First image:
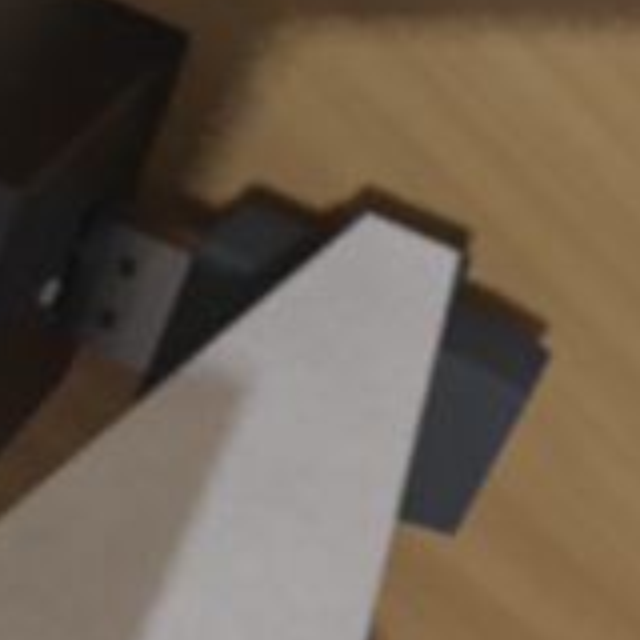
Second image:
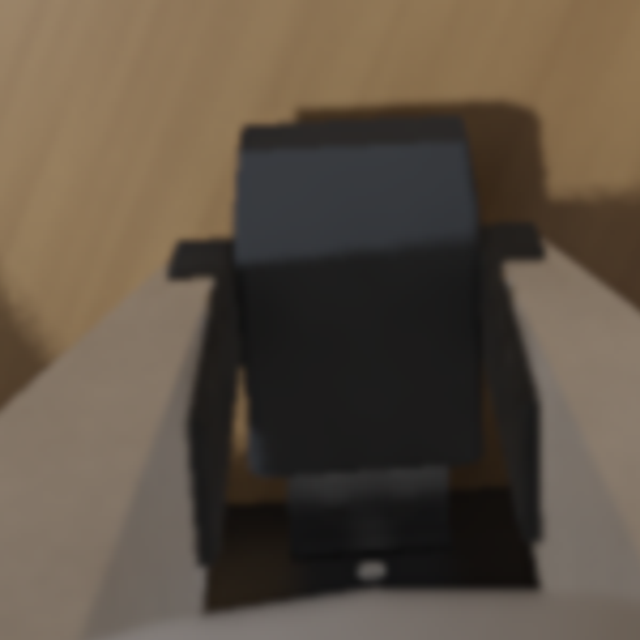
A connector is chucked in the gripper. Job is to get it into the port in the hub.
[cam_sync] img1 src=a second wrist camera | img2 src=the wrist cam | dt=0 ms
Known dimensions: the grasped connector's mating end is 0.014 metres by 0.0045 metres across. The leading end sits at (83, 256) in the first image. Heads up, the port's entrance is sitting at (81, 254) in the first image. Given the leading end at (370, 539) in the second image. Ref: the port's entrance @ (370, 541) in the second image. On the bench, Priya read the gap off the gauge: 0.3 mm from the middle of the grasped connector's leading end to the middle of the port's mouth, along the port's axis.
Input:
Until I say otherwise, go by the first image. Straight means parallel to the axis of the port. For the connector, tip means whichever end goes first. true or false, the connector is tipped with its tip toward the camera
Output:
false
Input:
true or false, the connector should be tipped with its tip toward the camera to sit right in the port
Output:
true
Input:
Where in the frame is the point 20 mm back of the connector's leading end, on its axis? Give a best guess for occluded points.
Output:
(306, 356)
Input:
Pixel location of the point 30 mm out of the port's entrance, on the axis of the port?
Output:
(416, 392)
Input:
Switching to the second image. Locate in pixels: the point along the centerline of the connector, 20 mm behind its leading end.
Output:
(361, 337)
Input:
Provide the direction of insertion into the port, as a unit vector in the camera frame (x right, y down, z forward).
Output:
[0.02, 0.97, 0.26]
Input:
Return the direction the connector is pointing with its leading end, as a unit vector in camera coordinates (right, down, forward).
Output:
[0.01, 0.95, 0.30]
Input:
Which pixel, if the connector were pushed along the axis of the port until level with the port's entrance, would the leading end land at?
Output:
(370, 542)
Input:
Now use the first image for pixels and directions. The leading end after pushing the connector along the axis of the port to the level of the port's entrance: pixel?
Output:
(80, 255)
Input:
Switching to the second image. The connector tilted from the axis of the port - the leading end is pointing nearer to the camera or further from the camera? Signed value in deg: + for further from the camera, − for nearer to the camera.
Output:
2.6
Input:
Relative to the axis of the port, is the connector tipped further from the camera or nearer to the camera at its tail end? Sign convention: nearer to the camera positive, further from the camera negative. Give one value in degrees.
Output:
2.6
